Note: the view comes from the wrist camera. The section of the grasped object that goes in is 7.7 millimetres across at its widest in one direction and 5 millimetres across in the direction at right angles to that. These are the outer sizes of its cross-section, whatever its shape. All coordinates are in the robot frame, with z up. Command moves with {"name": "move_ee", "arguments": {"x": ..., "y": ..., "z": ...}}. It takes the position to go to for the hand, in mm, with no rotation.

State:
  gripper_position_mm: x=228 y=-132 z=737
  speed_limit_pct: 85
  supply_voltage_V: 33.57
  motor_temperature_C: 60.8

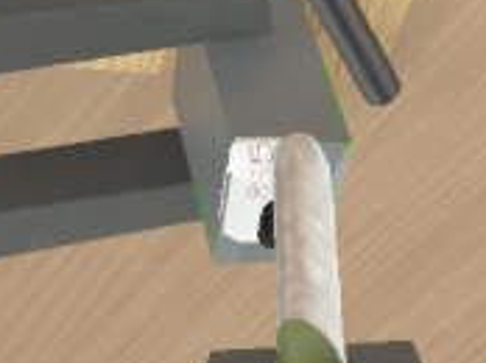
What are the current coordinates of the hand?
x=228 y=-132 z=737
